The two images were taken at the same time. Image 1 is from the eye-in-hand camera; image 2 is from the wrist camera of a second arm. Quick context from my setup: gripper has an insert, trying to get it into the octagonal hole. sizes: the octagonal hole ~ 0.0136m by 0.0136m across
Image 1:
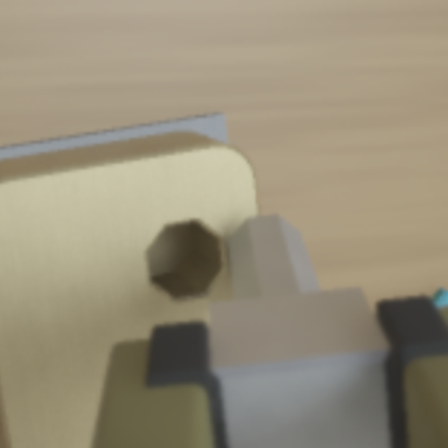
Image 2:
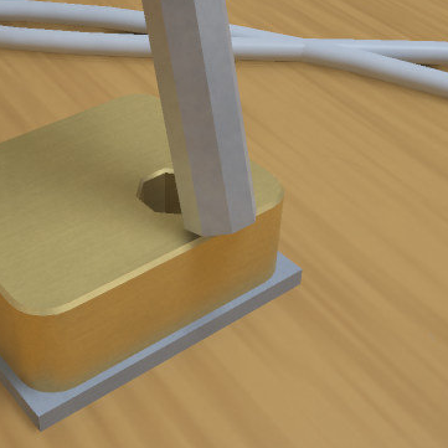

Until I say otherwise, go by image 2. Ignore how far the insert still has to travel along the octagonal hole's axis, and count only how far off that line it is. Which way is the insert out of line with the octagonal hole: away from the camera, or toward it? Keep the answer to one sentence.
It is out of line toward the camera.
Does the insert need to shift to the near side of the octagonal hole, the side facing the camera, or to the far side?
far
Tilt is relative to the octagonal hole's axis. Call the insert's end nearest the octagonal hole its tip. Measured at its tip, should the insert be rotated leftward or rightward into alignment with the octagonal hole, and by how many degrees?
Leftward, 11.3°
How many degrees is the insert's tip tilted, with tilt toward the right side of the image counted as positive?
11.3°
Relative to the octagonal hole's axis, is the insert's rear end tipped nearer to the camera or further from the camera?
Further
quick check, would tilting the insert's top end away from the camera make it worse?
yes
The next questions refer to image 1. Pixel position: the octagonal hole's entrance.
[186, 260]
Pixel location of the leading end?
[265, 250]
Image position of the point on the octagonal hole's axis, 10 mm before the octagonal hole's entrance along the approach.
[203, 272]
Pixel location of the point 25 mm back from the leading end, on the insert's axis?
[274, 288]
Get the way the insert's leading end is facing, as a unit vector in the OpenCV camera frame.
[-0.03, -0.30, 0.95]
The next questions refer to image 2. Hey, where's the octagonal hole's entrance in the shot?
[174, 190]
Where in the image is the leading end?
[220, 219]
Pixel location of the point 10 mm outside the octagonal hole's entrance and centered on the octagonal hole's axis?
[175, 149]
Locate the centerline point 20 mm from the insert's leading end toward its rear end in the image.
[204, 119]
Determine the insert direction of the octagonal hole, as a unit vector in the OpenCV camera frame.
[0.01, 0.78, 0.63]
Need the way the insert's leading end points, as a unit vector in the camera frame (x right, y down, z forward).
[0.19, 0.89, 0.41]
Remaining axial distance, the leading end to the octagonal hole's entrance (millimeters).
2 mm
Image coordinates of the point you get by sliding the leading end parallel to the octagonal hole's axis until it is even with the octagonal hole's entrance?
[220, 227]
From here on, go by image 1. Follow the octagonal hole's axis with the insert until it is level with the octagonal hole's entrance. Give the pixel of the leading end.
[261, 248]
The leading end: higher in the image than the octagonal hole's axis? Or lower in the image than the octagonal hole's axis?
Higher
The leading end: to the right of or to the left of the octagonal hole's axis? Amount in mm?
Right, 15 mm
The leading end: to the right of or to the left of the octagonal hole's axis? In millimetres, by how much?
Right, 15 mm
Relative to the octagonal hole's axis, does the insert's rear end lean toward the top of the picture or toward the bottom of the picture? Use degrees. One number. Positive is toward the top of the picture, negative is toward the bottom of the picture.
-2.1
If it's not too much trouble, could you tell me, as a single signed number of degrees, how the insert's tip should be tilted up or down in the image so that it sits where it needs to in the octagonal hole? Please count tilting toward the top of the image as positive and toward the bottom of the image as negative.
-2.1°
